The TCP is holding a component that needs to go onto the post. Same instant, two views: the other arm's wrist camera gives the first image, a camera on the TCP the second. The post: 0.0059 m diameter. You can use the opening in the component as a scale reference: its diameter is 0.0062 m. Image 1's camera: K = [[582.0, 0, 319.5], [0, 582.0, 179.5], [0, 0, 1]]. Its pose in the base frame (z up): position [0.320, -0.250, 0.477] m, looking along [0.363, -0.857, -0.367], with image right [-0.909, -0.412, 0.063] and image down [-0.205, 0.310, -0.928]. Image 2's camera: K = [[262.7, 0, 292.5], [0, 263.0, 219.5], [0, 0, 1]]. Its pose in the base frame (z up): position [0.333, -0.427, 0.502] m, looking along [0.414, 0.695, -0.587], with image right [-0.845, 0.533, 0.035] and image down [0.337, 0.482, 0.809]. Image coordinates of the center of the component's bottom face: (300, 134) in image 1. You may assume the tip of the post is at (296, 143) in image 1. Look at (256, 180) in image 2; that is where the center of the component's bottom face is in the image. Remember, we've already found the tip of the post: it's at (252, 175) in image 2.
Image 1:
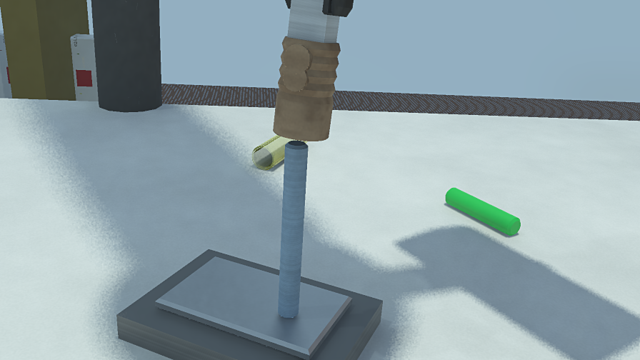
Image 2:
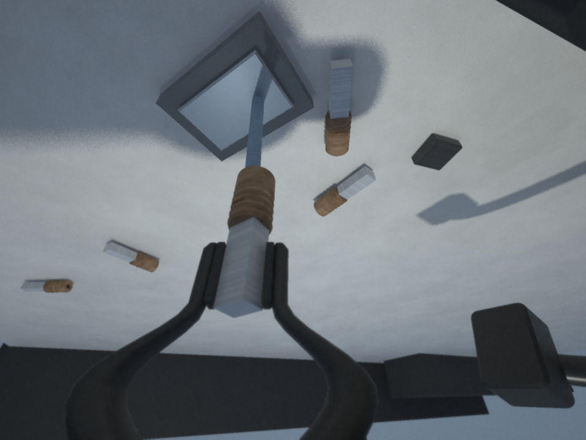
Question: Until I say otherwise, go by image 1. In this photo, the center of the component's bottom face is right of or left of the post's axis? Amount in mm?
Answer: 1 mm right
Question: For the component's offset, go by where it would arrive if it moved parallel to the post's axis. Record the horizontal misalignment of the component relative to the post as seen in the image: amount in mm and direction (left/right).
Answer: 1 mm right
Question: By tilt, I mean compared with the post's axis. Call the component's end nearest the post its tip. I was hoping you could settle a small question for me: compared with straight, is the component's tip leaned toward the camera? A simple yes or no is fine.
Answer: Yes
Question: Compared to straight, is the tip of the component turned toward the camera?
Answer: Yes
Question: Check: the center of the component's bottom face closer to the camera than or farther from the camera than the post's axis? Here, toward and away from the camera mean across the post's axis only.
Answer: Closer
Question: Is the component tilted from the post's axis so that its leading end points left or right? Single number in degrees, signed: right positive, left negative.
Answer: -4
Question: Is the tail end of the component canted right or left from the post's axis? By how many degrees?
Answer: 4° right
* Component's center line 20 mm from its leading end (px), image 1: (310, 52)
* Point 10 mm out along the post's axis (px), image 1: (298, 104)
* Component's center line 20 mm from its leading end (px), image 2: (250, 222)
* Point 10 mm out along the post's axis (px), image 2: (250, 195)
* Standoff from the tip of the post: 3 mm
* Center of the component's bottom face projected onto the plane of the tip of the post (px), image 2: (256, 175)
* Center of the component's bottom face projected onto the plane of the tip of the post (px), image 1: (300, 145)
